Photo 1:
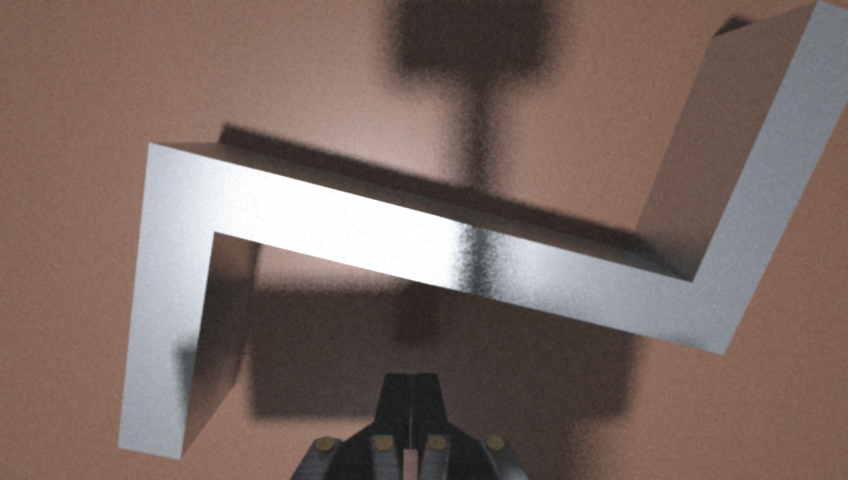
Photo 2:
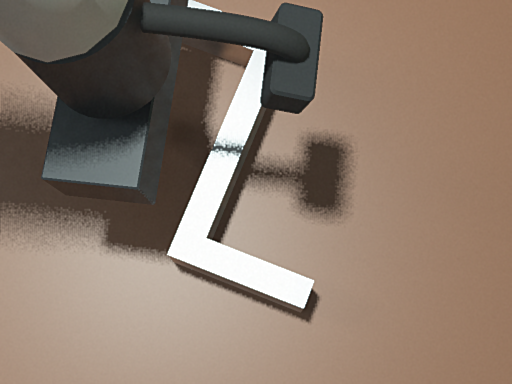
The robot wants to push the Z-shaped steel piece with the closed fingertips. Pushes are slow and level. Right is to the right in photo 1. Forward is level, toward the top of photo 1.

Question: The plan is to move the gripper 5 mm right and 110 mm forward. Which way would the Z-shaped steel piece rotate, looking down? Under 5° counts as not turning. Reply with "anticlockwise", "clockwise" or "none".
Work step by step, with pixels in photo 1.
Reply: The push goes from (411, 385) to (424, 33).
In photo 1, it goes mostly up.
The center of mass is at (454, 241).
The push's line passes left of the center of mass.
Pushing up, left of the center of mass, turns it clockwise.
Answer: clockwise
